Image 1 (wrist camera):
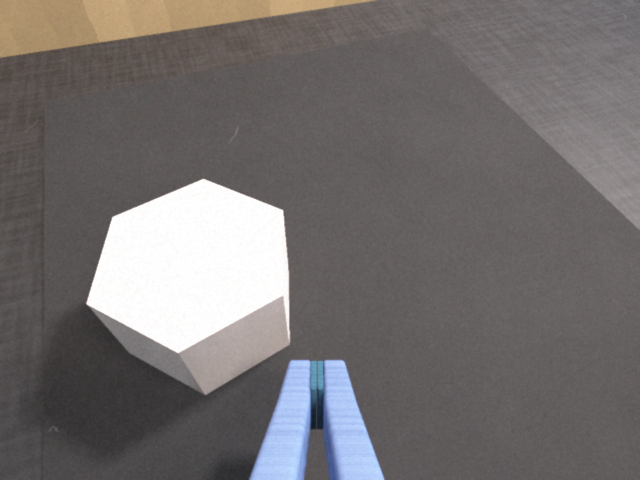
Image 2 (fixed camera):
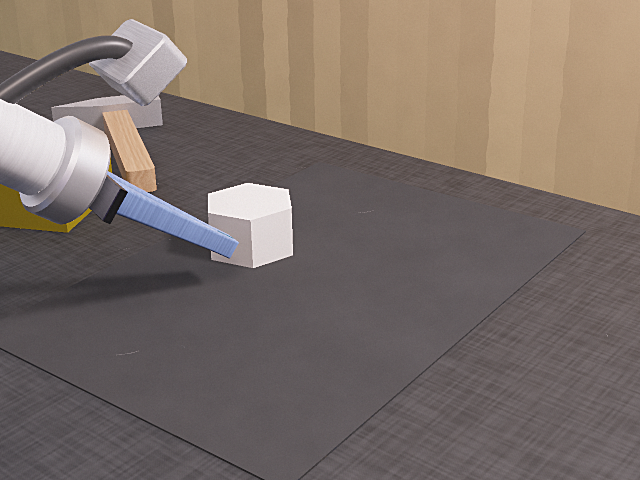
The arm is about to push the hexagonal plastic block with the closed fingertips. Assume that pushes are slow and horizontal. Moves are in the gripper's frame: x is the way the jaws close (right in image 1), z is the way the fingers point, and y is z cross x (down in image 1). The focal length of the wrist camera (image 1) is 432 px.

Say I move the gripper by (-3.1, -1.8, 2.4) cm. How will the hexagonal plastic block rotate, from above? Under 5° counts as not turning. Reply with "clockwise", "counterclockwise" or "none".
none

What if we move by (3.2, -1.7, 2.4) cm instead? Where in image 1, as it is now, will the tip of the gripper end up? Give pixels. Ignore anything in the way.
(407, 297)
